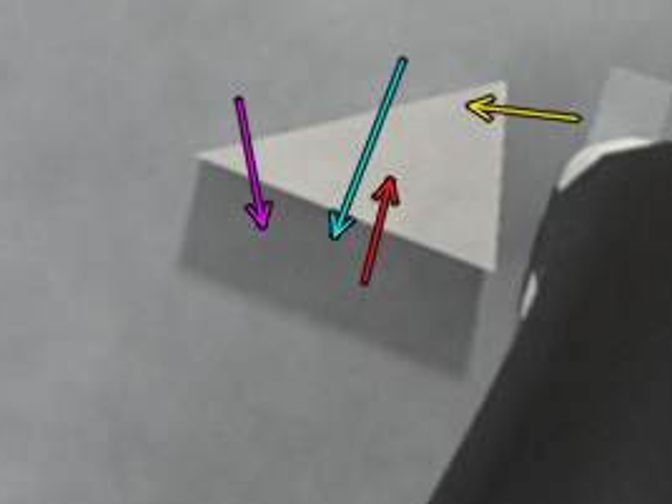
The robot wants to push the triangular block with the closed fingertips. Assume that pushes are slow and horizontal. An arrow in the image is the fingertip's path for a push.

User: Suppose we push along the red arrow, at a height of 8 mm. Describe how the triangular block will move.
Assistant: It slides along with almost no turn.

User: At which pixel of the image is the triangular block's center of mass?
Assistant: [396, 169]

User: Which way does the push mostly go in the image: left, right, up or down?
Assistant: up

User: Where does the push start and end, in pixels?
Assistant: From [364, 282] to [390, 180]
